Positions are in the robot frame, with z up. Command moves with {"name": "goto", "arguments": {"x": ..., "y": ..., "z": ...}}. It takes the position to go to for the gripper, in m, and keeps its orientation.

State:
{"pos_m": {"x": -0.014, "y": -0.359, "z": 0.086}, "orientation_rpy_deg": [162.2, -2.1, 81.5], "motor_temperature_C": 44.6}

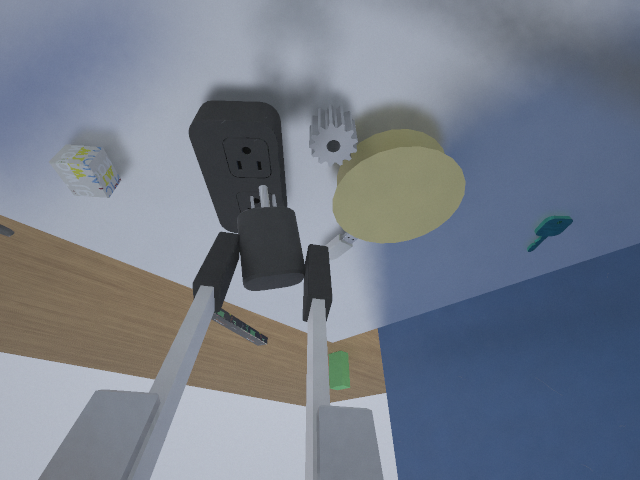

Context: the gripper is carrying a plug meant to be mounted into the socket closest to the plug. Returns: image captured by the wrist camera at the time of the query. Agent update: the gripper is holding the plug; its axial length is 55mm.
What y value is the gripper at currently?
-0.359
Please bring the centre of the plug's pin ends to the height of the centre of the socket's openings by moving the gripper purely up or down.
{"name": "goto", "arguments": {"x": -0.014, "y": -0.359, "z": 0.059}}
